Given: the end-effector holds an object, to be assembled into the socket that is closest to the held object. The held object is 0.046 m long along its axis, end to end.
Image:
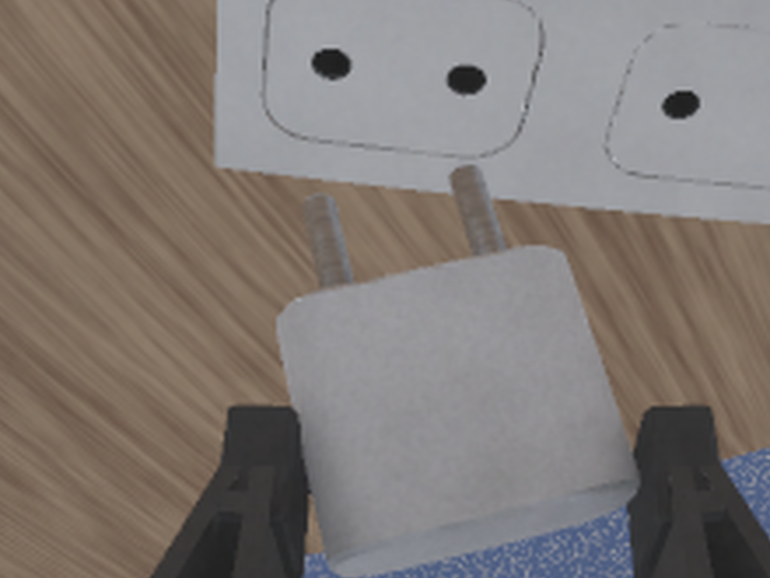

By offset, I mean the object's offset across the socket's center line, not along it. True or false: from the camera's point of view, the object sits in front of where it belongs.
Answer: False

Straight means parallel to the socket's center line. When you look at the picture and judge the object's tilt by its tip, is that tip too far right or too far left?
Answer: The tip is too far left.

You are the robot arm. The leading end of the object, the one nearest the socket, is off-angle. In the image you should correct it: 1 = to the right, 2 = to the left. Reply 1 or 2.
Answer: 1

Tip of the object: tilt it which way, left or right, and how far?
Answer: 16° to the right

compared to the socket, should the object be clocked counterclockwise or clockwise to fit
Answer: clockwise

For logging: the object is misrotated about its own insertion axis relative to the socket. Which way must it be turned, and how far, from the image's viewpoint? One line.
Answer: clockwise 8 degrees

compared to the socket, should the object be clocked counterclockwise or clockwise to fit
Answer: clockwise

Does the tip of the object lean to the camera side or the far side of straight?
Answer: It leans to the camera side, by 15°.

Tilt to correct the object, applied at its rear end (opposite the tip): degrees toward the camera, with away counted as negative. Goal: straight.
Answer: 15°

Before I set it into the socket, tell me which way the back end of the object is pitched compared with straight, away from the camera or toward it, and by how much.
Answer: Away from the camera by 15°
